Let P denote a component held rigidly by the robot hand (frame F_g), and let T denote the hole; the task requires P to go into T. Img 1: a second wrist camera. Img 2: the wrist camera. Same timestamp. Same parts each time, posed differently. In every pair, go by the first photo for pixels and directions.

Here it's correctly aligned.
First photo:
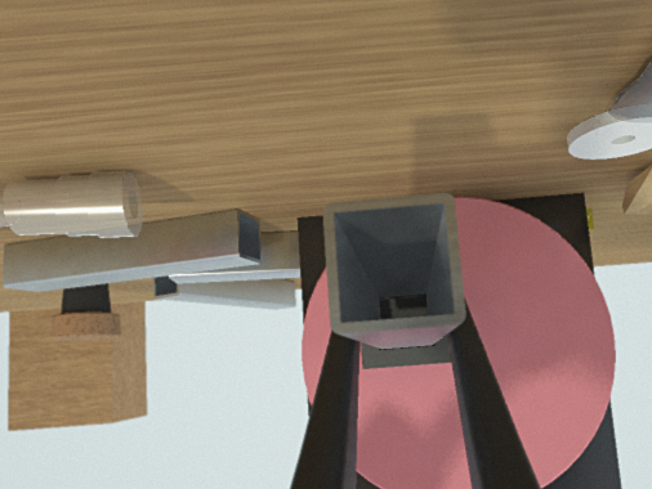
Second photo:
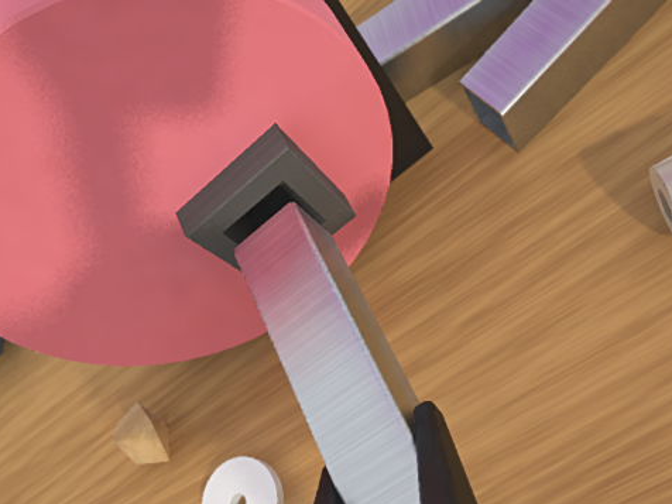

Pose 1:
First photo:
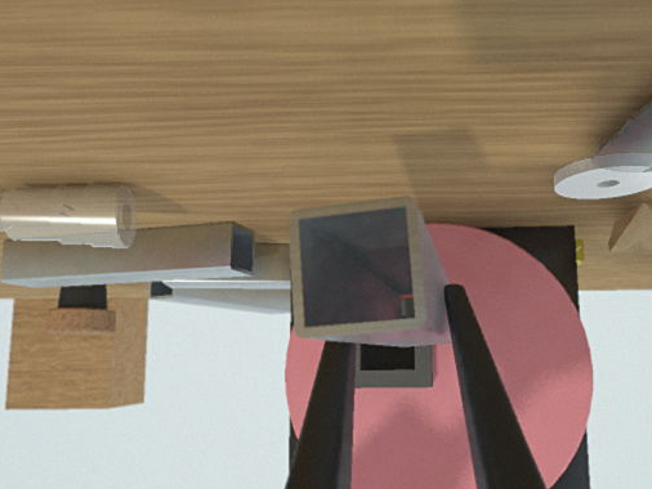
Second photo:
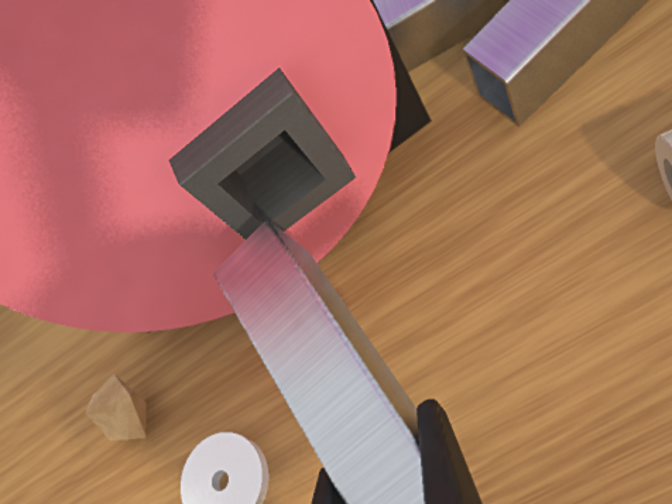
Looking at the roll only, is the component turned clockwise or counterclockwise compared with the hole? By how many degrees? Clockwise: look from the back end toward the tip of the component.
counterclockwise, 3.6°
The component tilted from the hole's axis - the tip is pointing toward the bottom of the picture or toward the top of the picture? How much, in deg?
up, 1.0°
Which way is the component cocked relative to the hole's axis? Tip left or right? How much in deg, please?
right, 6.7°
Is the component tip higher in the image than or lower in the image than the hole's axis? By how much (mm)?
higher, 8.7 mm
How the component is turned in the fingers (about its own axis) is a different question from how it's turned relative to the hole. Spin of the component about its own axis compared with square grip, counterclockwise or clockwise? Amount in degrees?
0.0°
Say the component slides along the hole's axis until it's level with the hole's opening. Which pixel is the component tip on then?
(425, 319)
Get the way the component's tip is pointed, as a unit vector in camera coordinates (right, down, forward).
[0.17, 0.12, 0.98]
